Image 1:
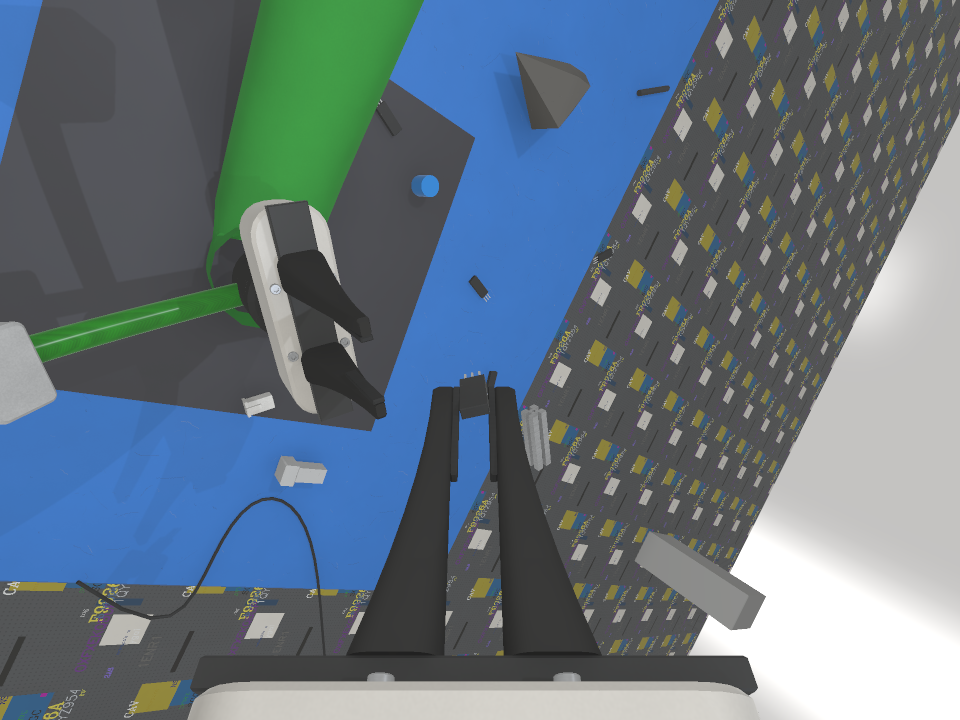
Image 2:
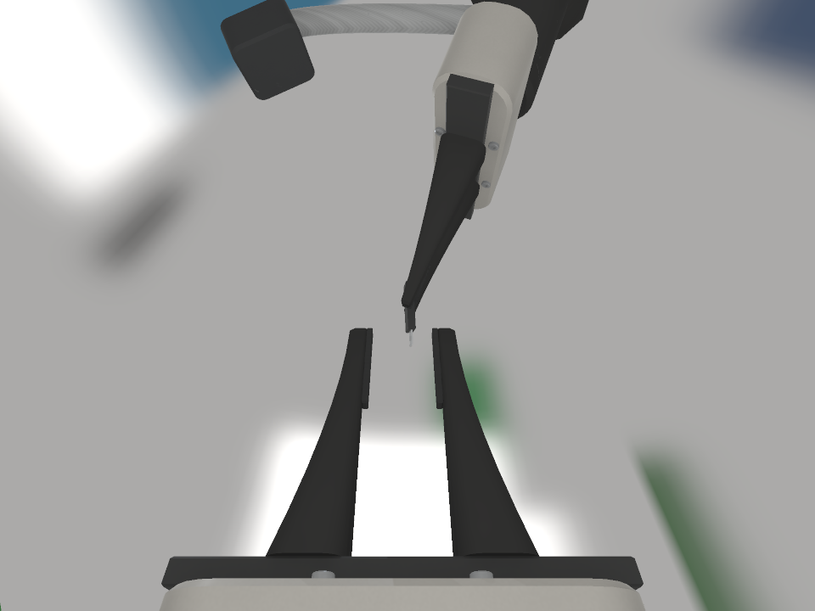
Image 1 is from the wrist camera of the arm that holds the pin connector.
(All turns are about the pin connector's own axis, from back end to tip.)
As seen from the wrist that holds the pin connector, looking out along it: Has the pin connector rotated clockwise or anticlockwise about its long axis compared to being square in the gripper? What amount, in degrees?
anticlockwise, 13 degrees
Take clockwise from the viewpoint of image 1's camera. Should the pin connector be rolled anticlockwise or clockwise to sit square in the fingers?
clockwise
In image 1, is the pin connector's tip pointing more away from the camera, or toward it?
away
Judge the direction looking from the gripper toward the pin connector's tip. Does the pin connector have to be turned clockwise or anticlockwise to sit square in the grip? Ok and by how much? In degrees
clockwise, 13 degrees
